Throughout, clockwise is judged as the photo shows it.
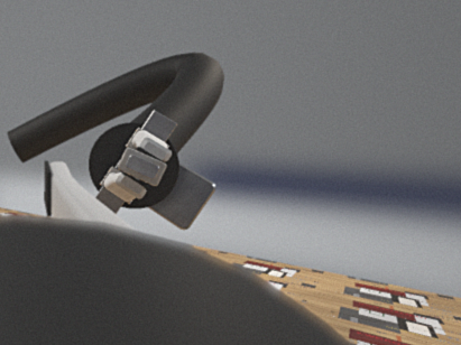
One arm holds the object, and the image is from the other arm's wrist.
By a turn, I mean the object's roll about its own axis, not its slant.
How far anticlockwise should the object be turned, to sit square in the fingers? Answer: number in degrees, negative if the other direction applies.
-8.4

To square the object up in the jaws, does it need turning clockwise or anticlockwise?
Clockwise
